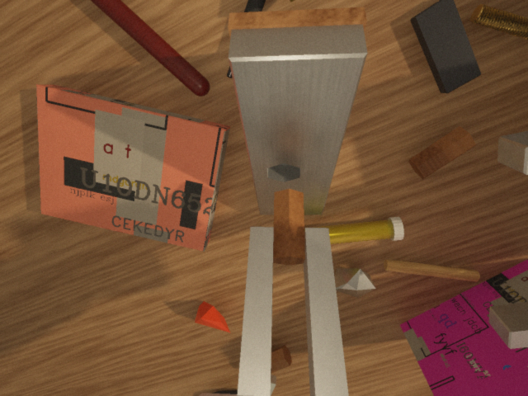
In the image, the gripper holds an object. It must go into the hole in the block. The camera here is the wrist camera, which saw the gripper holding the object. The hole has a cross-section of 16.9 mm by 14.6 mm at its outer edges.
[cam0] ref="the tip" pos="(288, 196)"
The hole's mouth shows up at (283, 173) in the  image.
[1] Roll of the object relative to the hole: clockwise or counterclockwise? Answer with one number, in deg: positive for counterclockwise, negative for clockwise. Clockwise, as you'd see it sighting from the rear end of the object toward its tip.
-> -2
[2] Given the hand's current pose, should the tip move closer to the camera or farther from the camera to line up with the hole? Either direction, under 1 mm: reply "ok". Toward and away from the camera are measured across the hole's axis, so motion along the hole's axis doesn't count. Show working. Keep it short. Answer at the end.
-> Tip at (288, 196), hole at (283, 173)
Gap along the axis ≈ 9.5 mm
Pushed straight in, it lands at (288, 177)
Its miss has a component of 4.2 px farther from the camera
Scale that way ≈ 1.1 px/mm
Offset = 4.2 / 1.1 = 3.8 mm
=> Closer
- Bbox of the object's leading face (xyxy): [274, 189, 303, 202]
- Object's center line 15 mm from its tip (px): (288, 228)
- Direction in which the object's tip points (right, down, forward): [0.03, -0.90, 0.43]
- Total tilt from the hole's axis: 0°
